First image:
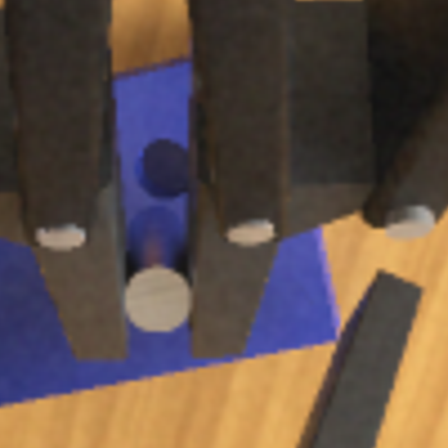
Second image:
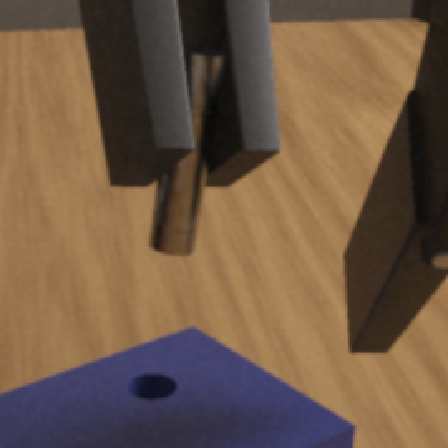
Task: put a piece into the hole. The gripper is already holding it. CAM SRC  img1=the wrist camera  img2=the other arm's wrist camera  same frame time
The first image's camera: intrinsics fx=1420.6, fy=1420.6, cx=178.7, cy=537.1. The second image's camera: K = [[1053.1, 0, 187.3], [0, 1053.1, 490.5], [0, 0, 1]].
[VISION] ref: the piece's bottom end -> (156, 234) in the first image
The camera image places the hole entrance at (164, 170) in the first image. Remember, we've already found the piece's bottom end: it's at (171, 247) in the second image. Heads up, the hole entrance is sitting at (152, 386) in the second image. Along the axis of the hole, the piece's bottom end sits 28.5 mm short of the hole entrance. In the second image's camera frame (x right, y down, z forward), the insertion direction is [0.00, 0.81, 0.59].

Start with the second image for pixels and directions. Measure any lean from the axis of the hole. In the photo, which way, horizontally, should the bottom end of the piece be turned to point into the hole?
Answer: Right
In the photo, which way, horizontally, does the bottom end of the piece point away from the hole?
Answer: Left
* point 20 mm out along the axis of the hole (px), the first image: (144, 198)
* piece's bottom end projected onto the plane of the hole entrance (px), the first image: (182, 190)
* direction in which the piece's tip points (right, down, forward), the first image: [-0.02, -0.44, 0.90]
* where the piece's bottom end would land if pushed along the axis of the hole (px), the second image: (172, 391)
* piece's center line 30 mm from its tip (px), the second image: (198, 62)
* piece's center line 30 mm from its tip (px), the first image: (157, 296)
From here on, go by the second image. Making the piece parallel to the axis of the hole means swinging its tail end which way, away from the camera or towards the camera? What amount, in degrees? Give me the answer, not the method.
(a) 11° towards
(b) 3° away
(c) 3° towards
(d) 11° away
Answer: c
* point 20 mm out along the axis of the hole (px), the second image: (150, 288)
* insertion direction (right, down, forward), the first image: [0.13, -0.43, 0.89]
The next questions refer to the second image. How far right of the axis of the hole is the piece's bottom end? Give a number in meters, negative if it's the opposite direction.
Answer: 0.004
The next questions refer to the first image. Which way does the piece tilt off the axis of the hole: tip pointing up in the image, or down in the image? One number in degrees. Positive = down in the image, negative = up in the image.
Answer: 0
